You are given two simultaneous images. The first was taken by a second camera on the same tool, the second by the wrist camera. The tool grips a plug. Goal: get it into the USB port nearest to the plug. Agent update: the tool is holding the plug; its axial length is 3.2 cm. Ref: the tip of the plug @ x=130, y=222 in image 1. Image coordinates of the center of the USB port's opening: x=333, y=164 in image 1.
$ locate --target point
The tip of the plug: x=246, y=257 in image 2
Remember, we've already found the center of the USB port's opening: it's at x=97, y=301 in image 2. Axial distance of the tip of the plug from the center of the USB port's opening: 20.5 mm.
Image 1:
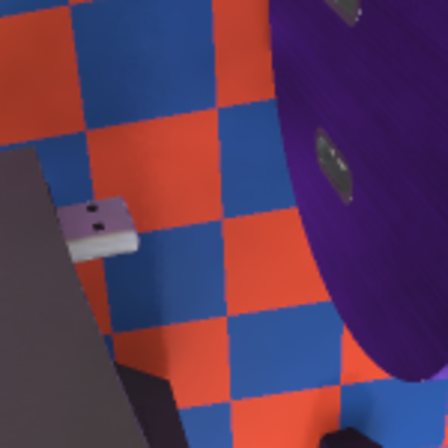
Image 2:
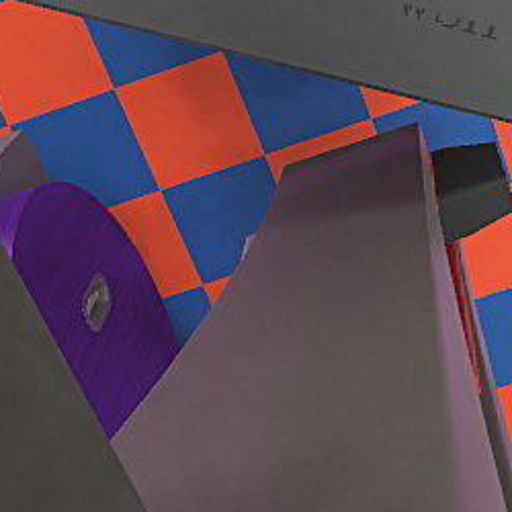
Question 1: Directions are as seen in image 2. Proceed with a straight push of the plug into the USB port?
Not yet. Shift the plug 0.7 mm toward the top of the picture and 3.3 mm to the far side. Then guide it straight in.
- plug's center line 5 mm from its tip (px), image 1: x=79, y=231
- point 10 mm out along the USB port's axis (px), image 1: x=230, y=182
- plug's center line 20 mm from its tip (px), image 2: x=404, y=207
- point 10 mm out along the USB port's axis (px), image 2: x=171, y=276
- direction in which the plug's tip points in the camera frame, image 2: [-0.94, 0.31, 0.12]
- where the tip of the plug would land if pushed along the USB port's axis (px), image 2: x=89, y=309
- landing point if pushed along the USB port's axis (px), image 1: x=344, y=186
